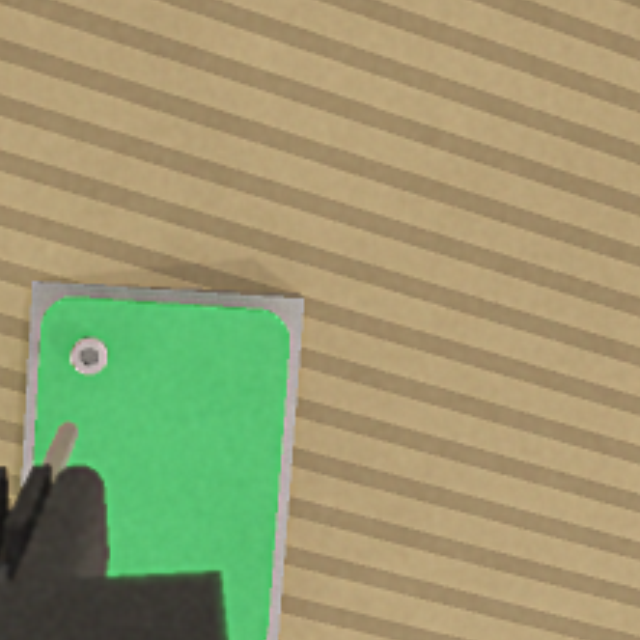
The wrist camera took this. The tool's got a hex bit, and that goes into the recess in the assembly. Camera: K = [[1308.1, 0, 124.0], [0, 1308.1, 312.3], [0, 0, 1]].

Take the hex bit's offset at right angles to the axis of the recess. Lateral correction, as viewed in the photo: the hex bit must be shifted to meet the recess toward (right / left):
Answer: Left
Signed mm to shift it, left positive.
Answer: 2 mm
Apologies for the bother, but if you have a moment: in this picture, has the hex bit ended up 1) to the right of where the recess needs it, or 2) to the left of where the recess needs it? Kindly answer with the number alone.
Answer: 1
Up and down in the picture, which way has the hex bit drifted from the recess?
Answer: Down
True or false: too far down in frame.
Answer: True
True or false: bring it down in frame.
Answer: False
